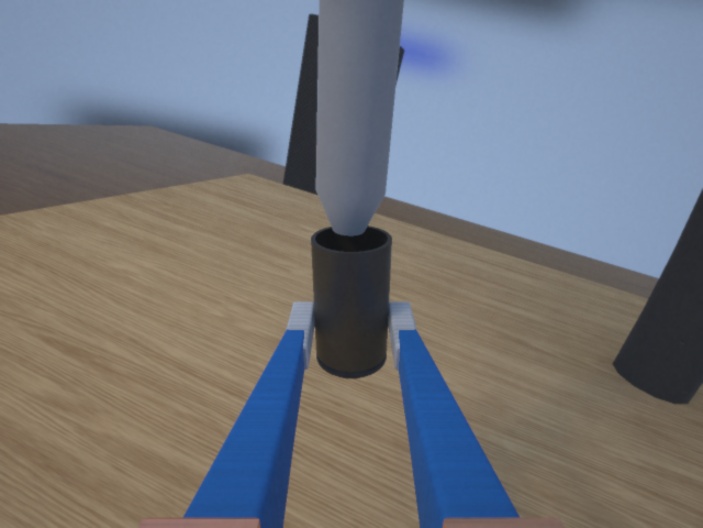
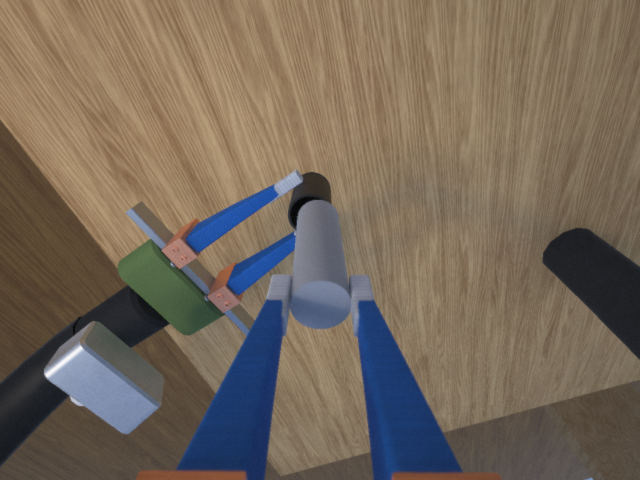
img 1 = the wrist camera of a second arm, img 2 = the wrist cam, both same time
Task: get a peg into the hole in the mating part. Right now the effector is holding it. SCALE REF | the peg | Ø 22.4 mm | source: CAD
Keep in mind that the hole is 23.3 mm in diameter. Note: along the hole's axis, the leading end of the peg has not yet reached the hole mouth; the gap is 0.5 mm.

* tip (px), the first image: (348, 229)
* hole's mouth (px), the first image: (351, 237)
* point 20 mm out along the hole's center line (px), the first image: (351, 175)
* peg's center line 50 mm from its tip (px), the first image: (358, 61)
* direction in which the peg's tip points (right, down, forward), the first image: [-0.06, 0.90, 0.43]
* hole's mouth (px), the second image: (310, 215)
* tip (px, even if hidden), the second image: (317, 208)
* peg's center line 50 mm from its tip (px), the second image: (319, 253)
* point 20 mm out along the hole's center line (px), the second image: (309, 229)
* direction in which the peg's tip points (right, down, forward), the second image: [-0.02, -0.48, 0.87]
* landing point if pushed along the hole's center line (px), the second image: (317, 208)
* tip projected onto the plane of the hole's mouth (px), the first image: (348, 231)
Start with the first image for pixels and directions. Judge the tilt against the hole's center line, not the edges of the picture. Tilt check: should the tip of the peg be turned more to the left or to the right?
right
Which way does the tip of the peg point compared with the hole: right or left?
Left
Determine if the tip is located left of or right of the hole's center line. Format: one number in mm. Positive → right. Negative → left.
-1
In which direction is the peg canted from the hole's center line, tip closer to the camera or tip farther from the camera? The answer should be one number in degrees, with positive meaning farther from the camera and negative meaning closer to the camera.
1
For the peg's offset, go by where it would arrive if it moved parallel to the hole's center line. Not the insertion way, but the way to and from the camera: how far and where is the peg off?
6 mm too far from the camera
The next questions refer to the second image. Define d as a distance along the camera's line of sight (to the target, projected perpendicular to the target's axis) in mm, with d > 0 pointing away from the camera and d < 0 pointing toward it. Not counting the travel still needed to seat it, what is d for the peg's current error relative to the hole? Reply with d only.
-4
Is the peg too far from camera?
No
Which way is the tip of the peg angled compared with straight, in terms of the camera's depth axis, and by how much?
Toward the camera, 3°
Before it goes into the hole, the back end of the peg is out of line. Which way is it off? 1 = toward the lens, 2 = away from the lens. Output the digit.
2
